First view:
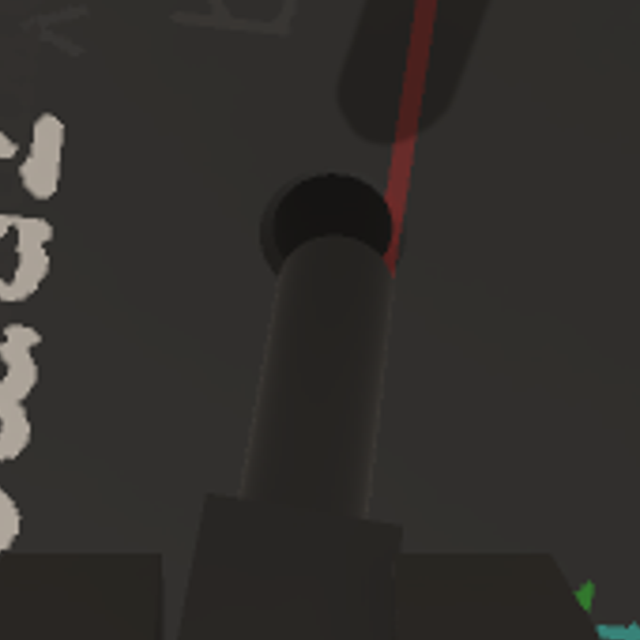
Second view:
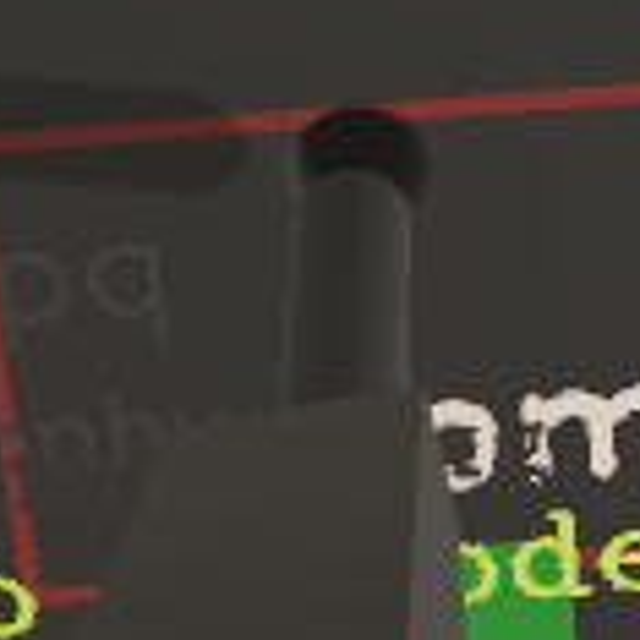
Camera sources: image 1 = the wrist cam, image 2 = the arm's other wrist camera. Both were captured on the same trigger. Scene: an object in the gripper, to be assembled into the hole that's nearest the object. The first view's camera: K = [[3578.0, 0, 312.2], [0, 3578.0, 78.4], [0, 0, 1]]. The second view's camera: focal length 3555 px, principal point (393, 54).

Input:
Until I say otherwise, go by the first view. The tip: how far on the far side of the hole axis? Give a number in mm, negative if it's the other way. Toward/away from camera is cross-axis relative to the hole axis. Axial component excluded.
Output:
0.0
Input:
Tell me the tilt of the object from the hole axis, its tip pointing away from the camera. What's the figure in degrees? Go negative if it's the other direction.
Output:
1
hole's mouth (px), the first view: (333, 233)
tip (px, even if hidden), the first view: (336, 281)
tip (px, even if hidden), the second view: (352, 210)
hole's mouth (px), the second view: (355, 166)
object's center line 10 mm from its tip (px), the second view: (346, 340)
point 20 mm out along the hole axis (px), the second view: (346, 396)
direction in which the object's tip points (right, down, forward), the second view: [0.02, -0.50, 0.87]
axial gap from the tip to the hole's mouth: 4.5 mm
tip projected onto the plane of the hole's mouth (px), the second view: (354, 163)
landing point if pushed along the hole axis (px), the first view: (336, 234)
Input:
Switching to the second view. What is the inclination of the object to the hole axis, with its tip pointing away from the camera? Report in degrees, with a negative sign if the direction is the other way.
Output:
-4
